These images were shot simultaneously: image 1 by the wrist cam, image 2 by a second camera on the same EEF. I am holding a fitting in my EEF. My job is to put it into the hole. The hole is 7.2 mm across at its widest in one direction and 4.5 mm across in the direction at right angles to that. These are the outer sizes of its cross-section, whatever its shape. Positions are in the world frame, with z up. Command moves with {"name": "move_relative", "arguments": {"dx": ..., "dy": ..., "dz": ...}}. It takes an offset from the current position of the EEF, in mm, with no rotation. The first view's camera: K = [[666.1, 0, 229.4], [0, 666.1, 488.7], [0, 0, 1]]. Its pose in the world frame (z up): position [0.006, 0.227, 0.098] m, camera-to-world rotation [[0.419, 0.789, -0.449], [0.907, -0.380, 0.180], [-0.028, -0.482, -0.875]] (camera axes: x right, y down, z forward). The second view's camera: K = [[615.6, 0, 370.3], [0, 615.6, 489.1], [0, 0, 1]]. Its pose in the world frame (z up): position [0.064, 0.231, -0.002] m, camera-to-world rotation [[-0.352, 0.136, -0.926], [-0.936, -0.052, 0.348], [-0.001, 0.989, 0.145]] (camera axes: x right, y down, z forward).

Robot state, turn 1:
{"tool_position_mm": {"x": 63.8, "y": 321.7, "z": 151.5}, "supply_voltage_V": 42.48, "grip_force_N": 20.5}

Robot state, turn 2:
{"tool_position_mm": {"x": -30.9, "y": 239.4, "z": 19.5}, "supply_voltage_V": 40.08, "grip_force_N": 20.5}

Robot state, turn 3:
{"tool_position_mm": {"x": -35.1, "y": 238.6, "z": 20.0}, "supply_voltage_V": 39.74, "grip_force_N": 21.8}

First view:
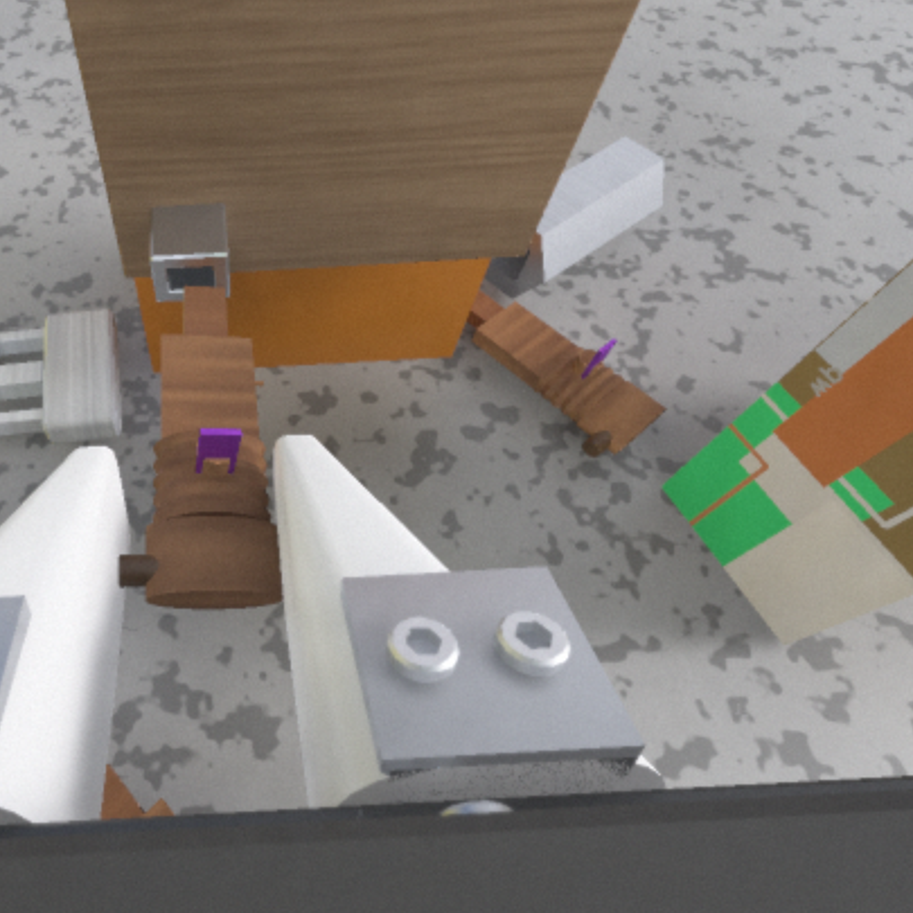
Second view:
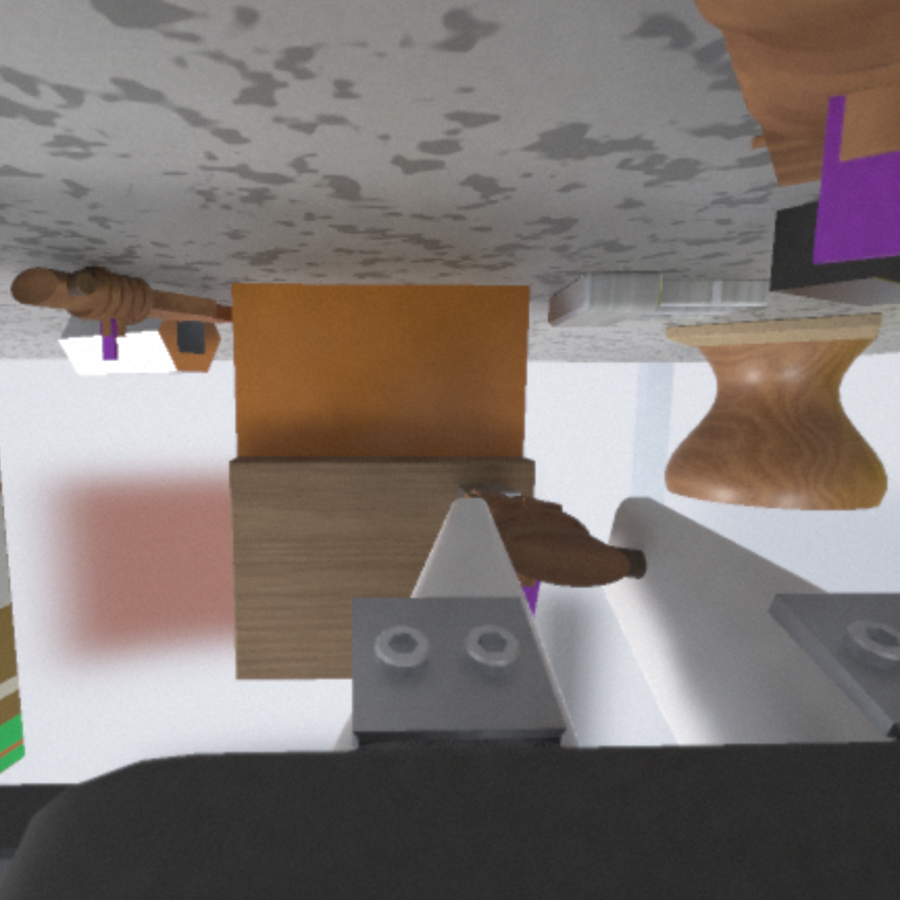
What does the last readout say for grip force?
21.8 N
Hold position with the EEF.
{"name": "move_relative", "arguments": {"dx": 0.0, "dy": 0.0, "dz": 0.0}}
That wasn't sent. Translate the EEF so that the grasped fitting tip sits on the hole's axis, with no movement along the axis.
{"name": "move_relative", "arguments": {"dx": -0.7, "dy": -1.7, "dz": 3.2}}
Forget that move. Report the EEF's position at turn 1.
{"x": 63.8, "y": 321.7, "z": 151.5}
